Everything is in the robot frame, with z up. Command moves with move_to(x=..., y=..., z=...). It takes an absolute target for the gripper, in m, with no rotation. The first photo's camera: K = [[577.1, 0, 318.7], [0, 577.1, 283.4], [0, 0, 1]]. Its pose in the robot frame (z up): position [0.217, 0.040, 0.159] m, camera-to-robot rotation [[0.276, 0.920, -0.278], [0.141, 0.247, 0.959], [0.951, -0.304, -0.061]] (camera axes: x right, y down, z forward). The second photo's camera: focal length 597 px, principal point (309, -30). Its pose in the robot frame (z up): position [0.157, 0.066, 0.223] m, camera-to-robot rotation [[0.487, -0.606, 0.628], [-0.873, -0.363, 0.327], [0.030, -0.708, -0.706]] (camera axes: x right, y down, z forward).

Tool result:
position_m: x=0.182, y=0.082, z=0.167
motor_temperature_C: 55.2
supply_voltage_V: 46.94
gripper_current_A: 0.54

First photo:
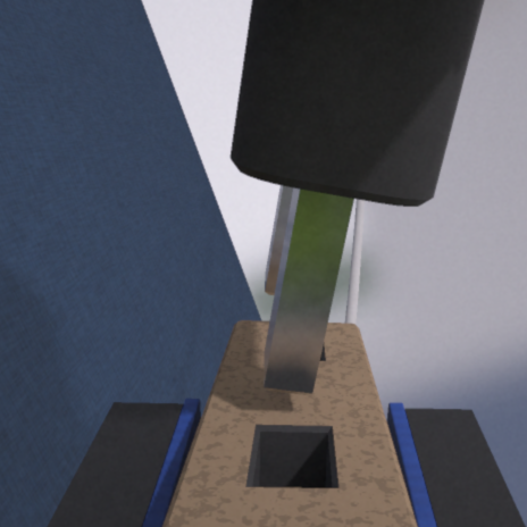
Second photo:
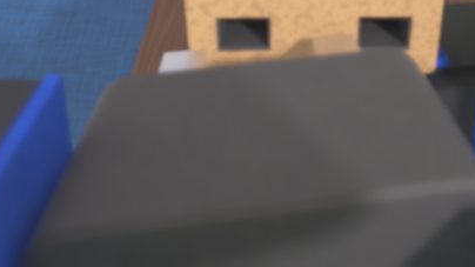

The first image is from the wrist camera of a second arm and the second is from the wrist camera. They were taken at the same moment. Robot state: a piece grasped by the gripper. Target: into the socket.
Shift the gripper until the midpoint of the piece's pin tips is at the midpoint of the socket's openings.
move_to(x=0.189, y=0.077, z=0.167)

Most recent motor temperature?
55.2 C
